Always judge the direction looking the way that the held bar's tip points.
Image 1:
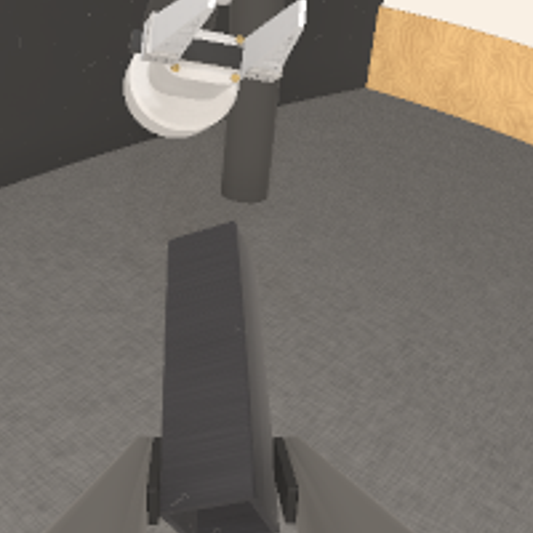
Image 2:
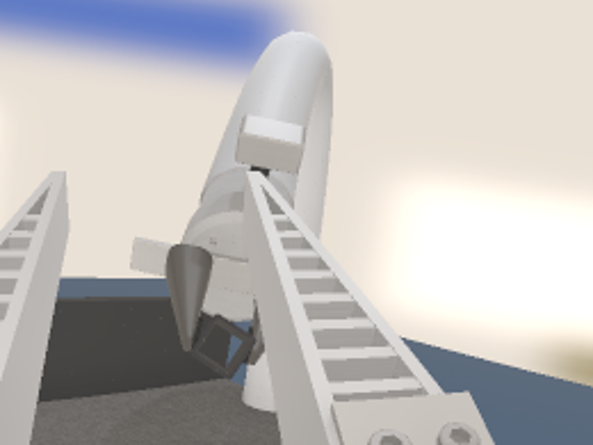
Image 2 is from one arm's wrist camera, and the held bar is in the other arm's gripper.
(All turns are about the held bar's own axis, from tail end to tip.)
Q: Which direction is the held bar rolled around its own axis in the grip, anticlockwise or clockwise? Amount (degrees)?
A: Anticlockwise, 21.7 degrees
